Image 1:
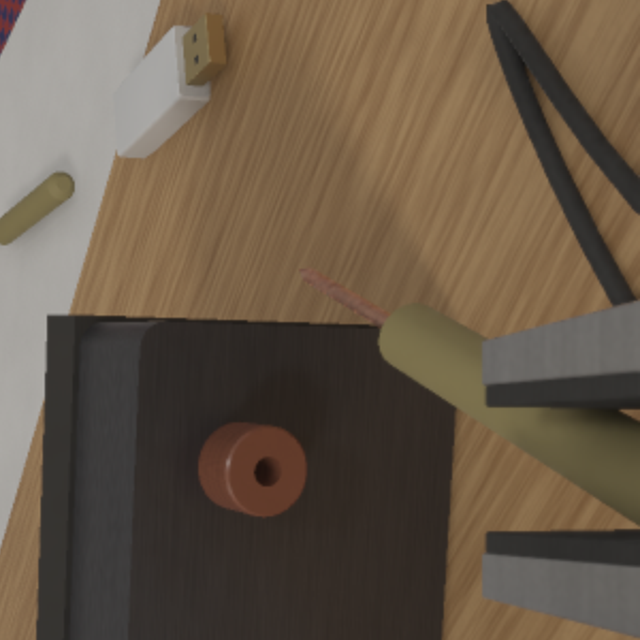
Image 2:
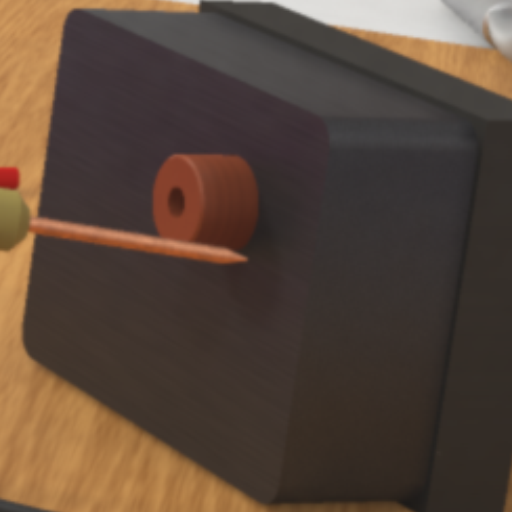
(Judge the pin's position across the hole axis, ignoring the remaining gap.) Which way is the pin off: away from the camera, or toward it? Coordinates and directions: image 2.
toward

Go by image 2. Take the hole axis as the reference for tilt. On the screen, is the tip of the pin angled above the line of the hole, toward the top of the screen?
No

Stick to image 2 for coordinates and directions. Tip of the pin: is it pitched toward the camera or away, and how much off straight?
Toward, 14.8°

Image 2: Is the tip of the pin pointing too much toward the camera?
Yes

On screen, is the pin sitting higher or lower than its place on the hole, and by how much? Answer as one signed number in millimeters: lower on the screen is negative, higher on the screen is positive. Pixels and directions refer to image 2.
-8.1 mm

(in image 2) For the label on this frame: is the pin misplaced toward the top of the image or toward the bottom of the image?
Bottom

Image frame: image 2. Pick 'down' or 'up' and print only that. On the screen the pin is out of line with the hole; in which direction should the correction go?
up
